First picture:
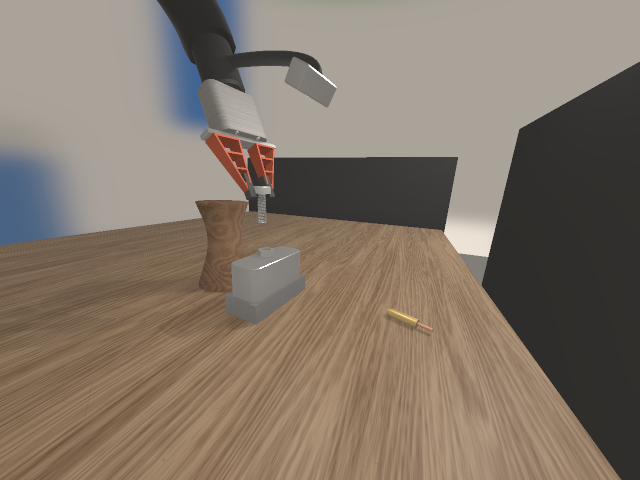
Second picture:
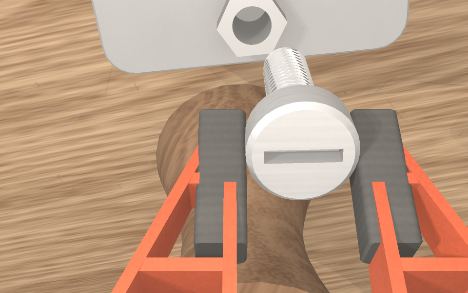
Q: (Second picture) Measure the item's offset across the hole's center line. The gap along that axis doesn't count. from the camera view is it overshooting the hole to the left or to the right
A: to the right
